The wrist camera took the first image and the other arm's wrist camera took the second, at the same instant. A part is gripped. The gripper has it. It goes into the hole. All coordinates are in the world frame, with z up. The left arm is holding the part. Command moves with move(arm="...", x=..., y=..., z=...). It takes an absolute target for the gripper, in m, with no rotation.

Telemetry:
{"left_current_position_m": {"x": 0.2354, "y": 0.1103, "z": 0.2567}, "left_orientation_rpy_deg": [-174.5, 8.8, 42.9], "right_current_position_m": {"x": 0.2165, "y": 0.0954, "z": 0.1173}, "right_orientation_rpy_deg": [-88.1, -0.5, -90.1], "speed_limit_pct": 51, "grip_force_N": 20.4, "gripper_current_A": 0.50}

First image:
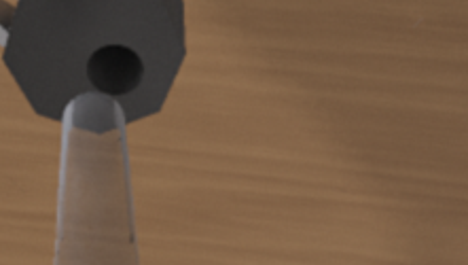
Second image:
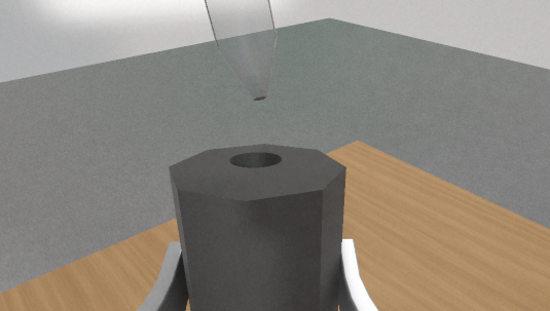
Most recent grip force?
20.4 N
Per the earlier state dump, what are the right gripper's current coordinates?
{"x": 0.2165, "y": 0.0954, "z": 0.1173}
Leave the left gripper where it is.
move(arm="left", x=0.2354, y=0.1103, z=0.2567)
